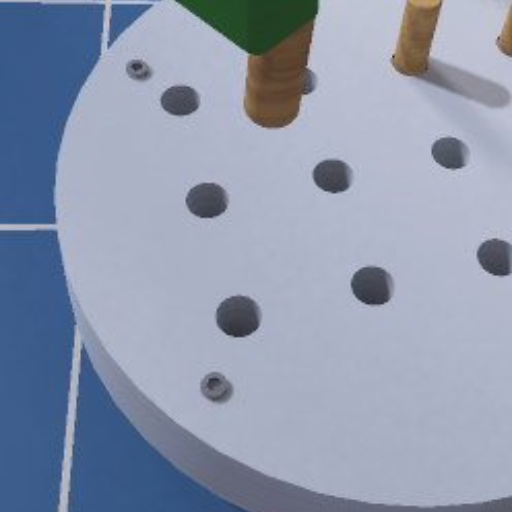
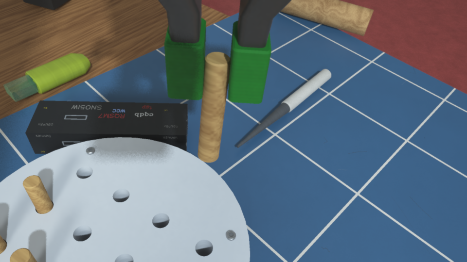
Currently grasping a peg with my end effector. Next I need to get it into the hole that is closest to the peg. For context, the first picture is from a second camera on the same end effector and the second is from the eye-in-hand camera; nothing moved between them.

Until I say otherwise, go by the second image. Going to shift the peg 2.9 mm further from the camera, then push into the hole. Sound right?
Not yet. That move goes the wrong way. Tilt the peg's back end 2° to the left and 4° nearer to the camera, pivoting on its lower end. Shift the peg 2.9 mm nearer to the camera. Then push it straight in.
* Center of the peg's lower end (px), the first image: [271, 107]
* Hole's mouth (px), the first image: [238, 316]
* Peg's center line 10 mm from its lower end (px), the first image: [278, 56]
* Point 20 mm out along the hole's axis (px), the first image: [242, 252]
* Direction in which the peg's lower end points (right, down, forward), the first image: [-0.14, 0.58, 0.81]
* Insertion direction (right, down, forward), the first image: [-0.11, 0.64, 0.76]
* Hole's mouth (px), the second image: [204, 247]
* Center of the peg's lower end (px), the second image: [208, 155]
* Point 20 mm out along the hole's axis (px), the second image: [205, 223]
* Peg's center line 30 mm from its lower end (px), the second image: [216, 77]
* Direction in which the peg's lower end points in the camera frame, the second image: [-0.12, 0.74, 0.67]
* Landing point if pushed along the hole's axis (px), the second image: [204, 241]
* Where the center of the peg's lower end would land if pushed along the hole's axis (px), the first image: [252, 326]
